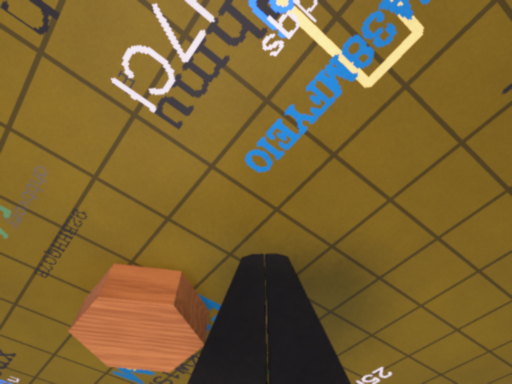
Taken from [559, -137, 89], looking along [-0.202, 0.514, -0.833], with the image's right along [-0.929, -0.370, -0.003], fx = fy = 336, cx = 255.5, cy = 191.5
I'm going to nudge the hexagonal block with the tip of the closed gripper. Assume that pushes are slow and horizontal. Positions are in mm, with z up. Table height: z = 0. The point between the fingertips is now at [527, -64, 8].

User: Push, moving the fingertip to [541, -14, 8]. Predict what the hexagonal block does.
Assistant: It slides, and turns clockwise by about 30° (seen from above).
